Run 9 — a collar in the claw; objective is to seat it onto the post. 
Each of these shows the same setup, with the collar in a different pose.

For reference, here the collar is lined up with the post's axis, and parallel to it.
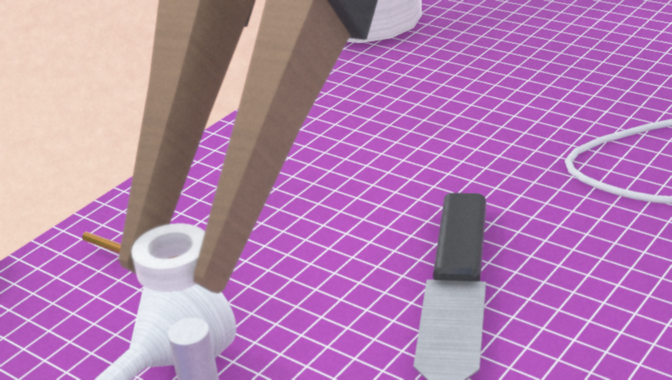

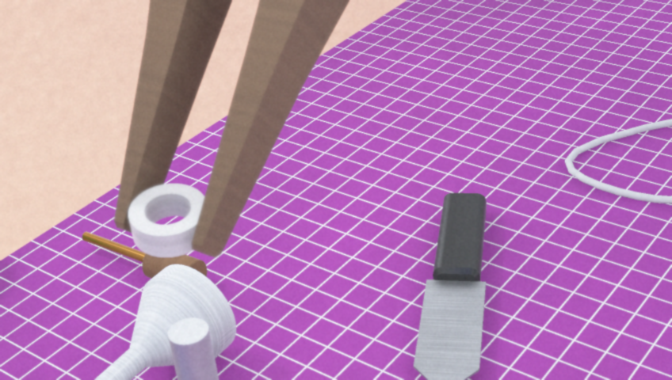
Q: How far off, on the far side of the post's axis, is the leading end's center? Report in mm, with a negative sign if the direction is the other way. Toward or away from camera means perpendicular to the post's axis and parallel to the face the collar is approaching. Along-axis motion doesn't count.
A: +1.2
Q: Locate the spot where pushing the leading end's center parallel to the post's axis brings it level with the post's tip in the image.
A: (191, 327)

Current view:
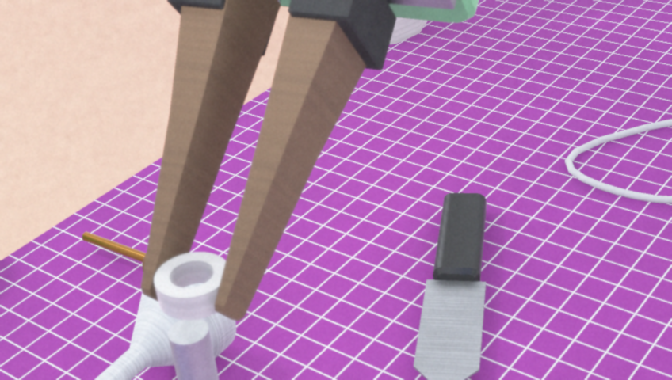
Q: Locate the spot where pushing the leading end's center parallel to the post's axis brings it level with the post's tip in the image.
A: (202, 328)

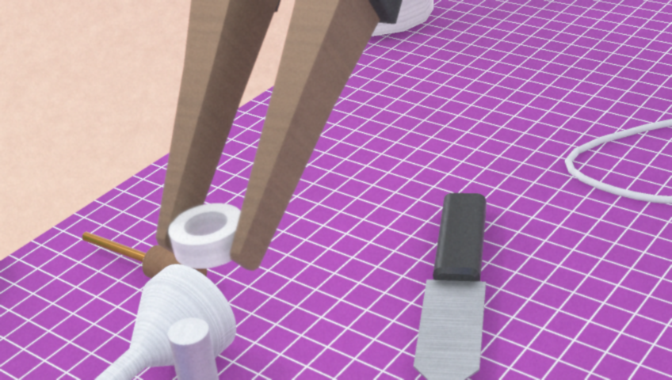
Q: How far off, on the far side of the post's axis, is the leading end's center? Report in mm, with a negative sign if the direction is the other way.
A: +5.6
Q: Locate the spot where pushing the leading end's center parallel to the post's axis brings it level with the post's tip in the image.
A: (223, 310)
